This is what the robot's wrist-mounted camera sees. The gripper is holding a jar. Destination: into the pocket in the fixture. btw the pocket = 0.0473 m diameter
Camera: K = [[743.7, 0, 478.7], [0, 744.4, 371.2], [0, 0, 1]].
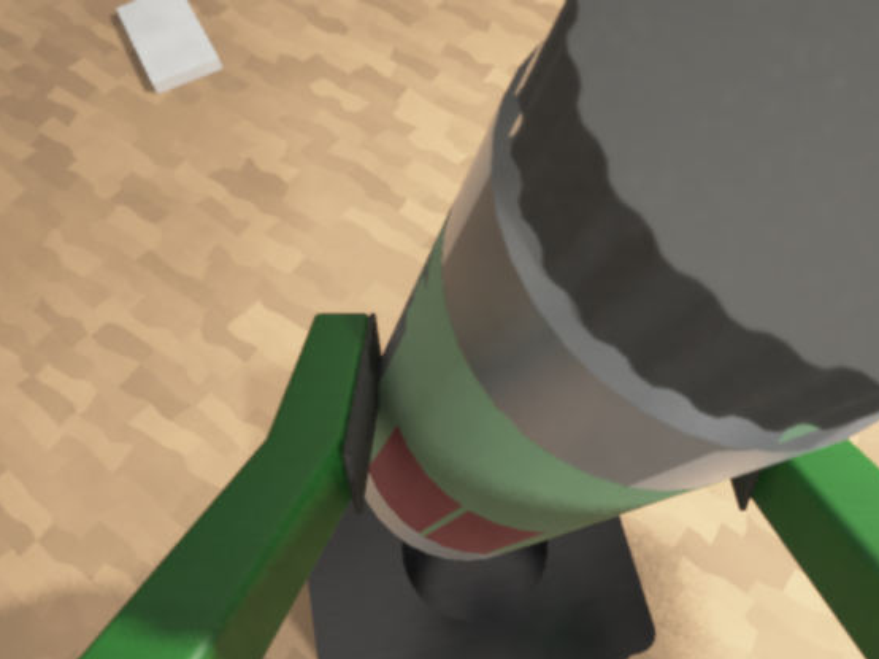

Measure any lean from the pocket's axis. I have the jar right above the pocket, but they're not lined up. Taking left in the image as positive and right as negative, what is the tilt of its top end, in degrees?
-18°

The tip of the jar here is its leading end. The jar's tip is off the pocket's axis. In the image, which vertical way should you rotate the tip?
Down

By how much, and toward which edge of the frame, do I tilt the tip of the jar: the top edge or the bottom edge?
6° toward the bottom edge
